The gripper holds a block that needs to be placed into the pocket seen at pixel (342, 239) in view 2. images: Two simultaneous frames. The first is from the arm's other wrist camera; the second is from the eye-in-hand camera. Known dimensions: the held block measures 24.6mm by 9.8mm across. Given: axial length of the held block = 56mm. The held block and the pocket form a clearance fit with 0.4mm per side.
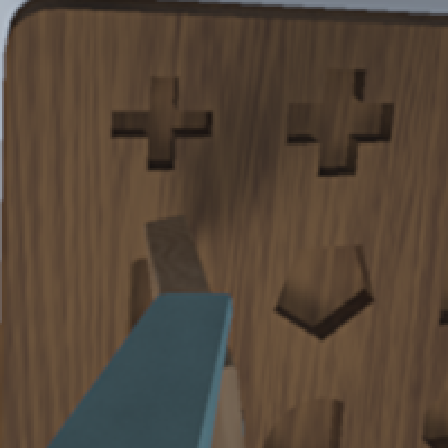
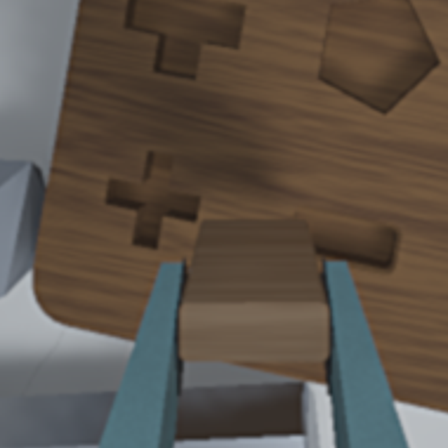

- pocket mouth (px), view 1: (153, 305)
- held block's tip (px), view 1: (170, 263)
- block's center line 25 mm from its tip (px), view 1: (187, 326)
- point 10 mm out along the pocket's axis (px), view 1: (158, 323)
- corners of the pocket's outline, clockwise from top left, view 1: (134, 260), (177, 257), (172, 348), (130, 353)
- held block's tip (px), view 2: (254, 240)
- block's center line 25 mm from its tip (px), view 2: (254, 274)
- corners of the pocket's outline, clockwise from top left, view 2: (295, 208), (398, 229), (390, 271), (288, 250)
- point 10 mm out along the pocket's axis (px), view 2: (341, 250)
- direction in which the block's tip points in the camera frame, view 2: [-0.01, 0.00, 1.00]
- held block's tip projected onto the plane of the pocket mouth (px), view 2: (264, 221)
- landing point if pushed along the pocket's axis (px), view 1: (159, 233)

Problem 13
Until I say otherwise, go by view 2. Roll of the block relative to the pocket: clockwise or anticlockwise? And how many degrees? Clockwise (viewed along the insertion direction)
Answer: 9.9° anticlockwise

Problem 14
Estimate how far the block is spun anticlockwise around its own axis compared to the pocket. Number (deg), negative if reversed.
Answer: 9.9

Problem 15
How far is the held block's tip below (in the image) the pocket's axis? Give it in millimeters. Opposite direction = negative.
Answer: -4

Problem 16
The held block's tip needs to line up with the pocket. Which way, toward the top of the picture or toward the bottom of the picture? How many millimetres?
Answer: 4 mm down

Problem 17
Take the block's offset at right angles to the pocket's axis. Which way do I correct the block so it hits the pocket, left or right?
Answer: right

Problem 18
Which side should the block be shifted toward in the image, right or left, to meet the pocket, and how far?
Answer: Right, 19 mm

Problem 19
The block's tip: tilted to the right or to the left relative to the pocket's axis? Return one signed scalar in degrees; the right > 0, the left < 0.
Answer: -7.7

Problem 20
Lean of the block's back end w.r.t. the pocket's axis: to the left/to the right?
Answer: right
